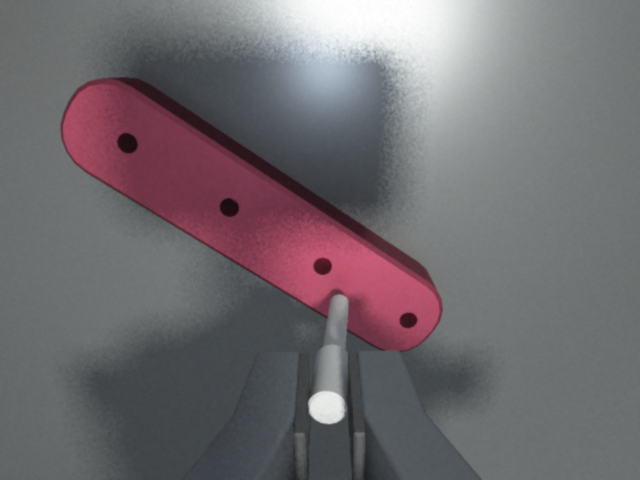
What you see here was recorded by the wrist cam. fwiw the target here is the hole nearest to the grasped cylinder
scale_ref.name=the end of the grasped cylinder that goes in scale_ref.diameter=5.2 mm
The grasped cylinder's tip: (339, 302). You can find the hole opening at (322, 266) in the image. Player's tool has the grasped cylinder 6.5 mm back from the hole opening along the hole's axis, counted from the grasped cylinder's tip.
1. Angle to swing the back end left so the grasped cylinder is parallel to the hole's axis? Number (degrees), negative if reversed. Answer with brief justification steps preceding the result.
Tip at (339, 302)
30 mm back along its center line: (332, 366)
If it were straight, that would be at (343, 366)
The difference has a component of 11.5 px left
At about 4.57 px/mm, that's 11.5 / 4.57 = 2.5 mm
Its back end leans asin(2.5 / 30) = 5° that way, so its tip points right
Answer: -5
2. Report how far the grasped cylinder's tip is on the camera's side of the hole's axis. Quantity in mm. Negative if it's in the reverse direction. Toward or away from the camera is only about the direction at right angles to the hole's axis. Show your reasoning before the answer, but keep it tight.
Tip at (339, 302), hole at (322, 266)
Gap along the axis ≈ 6.5 mm
Pushed straight in, it lands at (338, 292)
Its miss has a component of 26.7 px away from the camera
Scale that way ≈ 3.17 px/mm
Offset = 26.7 / 3.17 = 8.4 mm
Answer: -8.4
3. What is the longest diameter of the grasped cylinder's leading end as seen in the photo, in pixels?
18 px
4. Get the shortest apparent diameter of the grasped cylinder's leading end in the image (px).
16 px
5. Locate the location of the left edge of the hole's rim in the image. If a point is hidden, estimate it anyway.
(313, 266)
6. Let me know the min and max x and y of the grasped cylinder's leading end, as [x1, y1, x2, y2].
[330, 294, 348, 311]
